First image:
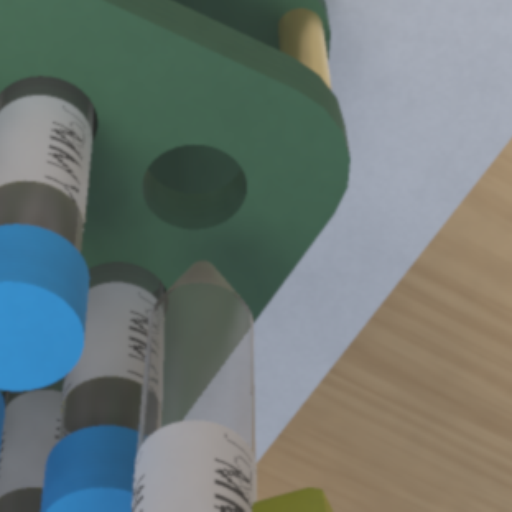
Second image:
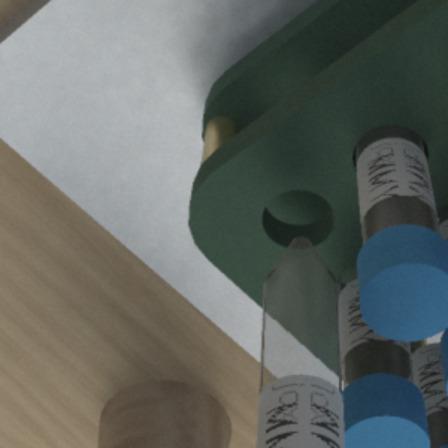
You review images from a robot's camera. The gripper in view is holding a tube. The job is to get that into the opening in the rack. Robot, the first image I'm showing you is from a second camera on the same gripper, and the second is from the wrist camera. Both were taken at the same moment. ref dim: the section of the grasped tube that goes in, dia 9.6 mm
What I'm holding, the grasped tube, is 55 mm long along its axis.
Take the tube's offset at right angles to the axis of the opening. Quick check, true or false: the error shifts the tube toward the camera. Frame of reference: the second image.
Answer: True
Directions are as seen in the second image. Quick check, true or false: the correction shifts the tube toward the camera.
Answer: False
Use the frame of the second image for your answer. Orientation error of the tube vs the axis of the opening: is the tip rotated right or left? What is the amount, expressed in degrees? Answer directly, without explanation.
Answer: 0 deg
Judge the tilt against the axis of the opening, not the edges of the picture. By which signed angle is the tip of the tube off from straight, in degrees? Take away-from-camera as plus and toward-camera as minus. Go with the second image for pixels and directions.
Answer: -5°
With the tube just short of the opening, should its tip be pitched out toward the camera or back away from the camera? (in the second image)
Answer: Back away from the camera
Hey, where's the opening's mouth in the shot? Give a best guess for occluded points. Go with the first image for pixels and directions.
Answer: (194, 187)
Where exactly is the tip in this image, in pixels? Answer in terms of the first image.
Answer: (202, 271)
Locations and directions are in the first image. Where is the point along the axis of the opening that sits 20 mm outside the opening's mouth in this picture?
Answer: (195, 323)
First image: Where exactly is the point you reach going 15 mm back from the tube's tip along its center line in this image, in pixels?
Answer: (199, 371)
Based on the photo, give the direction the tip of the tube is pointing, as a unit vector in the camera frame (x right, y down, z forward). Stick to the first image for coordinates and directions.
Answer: [0.03, -0.43, 0.90]
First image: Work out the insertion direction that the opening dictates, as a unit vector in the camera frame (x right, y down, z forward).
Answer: [0.00, -0.50, 0.86]
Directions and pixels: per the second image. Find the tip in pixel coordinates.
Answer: (301, 243)
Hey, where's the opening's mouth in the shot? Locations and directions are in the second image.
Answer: (298, 220)
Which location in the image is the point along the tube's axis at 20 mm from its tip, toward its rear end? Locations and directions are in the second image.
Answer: (300, 356)
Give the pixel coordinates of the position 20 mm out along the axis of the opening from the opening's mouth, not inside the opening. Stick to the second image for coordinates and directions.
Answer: (298, 313)
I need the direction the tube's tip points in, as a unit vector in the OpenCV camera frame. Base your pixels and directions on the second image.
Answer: [0.00, -0.57, 0.82]
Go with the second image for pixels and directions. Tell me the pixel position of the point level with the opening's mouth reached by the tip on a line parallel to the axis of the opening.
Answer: (300, 203)
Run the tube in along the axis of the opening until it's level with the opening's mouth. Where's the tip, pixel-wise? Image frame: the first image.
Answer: (202, 211)
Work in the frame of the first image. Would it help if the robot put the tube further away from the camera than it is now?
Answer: No
